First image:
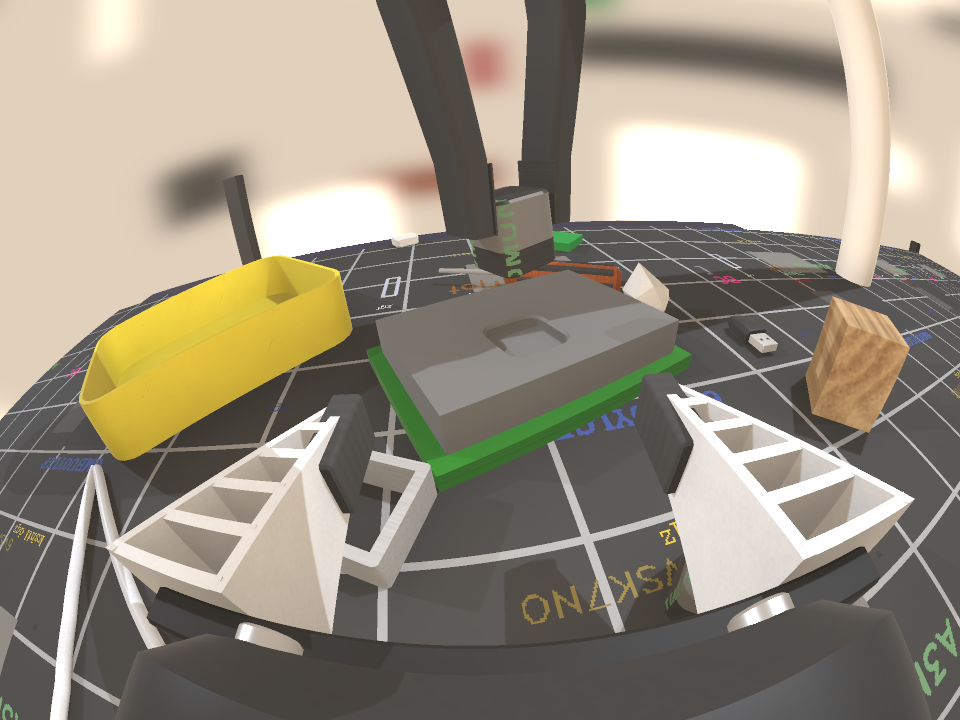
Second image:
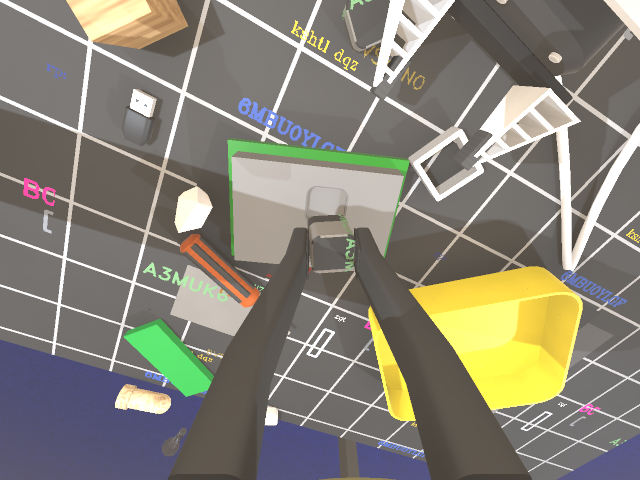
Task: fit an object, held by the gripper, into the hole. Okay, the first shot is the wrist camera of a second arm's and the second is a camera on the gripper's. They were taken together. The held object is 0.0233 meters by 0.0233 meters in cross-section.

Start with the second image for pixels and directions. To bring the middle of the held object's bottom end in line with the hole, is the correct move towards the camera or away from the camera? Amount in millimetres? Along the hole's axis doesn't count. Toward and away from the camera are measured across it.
towards, 5.3 mm

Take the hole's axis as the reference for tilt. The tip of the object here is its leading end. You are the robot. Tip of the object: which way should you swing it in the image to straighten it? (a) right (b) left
a

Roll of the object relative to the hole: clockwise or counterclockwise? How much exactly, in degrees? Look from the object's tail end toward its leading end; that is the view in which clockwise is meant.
counterclockwise, 7°

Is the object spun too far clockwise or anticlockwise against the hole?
anticlockwise

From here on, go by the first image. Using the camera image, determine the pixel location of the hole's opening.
x=525, y=333

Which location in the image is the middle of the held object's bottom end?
x=515, y=262

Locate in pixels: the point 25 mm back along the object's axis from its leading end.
x=504, y=195

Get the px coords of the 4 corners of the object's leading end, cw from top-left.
x=474, y=266, x=518, y=248, x=557, y=259, x=510, y=280

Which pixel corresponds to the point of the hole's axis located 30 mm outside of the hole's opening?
x=524, y=257

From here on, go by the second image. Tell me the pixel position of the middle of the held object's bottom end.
x=326, y=232

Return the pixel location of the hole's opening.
x=326, y=207

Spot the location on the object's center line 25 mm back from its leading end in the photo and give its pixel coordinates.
x=333, y=254

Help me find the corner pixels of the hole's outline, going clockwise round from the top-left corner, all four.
x=308, y=186, x=348, y=190, x=342, y=226, x=305, y=222

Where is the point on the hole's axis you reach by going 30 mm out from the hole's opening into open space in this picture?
x=327, y=226

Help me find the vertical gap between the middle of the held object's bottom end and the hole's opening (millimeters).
26.6 mm

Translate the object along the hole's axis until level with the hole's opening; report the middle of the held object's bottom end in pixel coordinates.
x=325, y=214

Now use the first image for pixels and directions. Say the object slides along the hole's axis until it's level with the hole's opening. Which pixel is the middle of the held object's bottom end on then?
x=517, y=328
